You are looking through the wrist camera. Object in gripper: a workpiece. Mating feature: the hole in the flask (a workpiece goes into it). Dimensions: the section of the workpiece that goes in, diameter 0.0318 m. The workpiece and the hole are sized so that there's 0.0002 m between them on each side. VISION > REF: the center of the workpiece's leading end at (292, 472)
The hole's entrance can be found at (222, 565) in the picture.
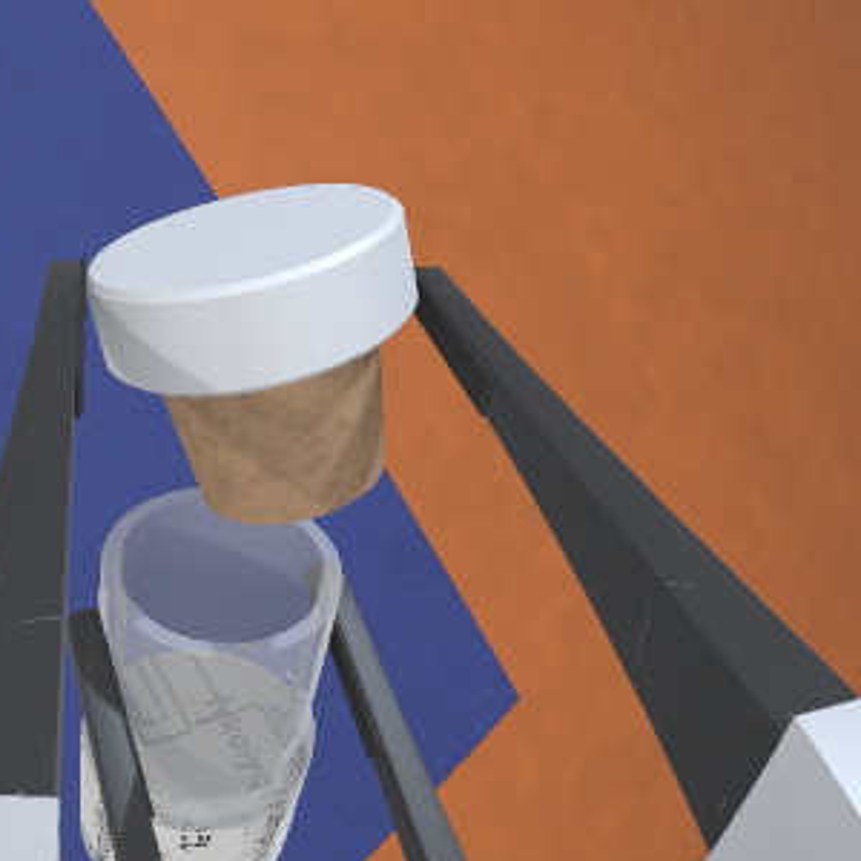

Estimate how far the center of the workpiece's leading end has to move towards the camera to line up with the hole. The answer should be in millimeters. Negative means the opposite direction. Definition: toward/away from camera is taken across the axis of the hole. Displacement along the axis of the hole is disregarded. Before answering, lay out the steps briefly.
Leading end at (292, 472), hole at (222, 565)
Gap along the axis ≈ 16.0 mm
Pushed straight in, it lands at (279, 549)
Its miss has a component of 23.7 px away from the camera
Scale that way ≈ 4.4 px/mm
Offset = 23.7 / 4.4 = 5.4 mm
=> 5.4

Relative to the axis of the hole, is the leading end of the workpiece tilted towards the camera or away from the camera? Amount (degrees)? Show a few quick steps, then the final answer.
If it were straight, the workpiece would be seen about 51° from end-on
It's seen about 60° from end-on
Its rear end leans 60 - 51 = 9° away from the camera, so its leading end points towards the camera
=> towards, 9°
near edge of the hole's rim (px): (207, 641)
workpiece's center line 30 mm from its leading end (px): (252, 286)
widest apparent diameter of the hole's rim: 208 px
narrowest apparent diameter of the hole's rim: 144 px
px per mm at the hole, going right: 6.5
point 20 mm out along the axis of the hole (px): (235, 467)
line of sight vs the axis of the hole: 45°
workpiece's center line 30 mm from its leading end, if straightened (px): (320, 298)
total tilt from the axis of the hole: 20°
